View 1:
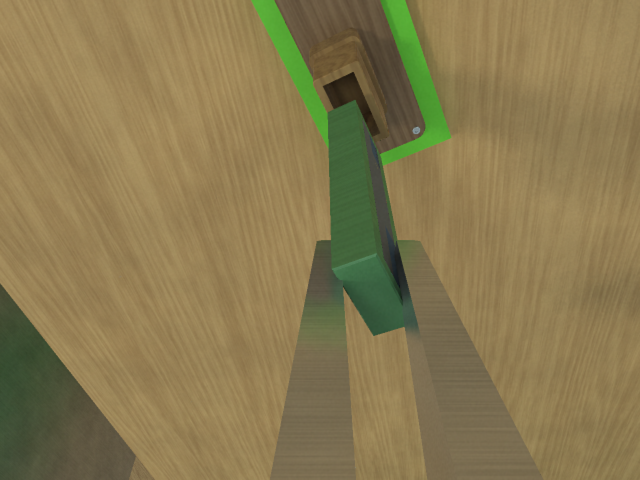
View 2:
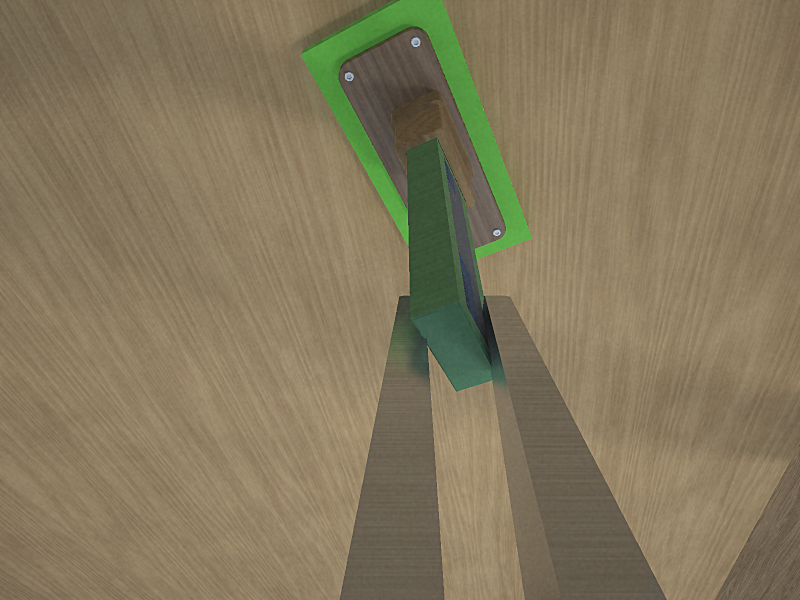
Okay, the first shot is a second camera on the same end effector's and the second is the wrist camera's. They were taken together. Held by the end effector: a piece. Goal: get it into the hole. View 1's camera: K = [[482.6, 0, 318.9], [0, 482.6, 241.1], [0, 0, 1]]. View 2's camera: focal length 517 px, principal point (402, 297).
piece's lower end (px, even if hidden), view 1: (355, 134)
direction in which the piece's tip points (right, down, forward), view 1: [0.00, -0.63, 0.78]
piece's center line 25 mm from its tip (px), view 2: (440, 207)
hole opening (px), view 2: (436, 178)

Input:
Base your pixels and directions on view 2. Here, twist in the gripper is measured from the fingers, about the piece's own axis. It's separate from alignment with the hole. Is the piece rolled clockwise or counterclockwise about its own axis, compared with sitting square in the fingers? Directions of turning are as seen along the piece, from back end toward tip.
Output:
counterclockwise
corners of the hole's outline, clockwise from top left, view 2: (405, 153), (437, 138), (465, 201), (435, 213)

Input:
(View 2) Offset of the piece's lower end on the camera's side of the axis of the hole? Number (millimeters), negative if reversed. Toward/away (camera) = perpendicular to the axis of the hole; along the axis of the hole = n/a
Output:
+6.2

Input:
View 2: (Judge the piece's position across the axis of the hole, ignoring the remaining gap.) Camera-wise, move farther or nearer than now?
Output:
Farther
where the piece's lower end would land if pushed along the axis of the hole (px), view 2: (435, 164)
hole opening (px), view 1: (352, 110)
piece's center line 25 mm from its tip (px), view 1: (358, 164)
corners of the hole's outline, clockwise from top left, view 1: (322, 86), (353, 71), (380, 133), (351, 145)
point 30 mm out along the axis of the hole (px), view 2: (440, 214)
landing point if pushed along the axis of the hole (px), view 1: (353, 123)
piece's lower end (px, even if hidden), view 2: (436, 175)

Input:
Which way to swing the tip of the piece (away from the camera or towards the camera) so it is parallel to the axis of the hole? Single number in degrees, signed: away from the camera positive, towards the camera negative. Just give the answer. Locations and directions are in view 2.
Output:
+0.1
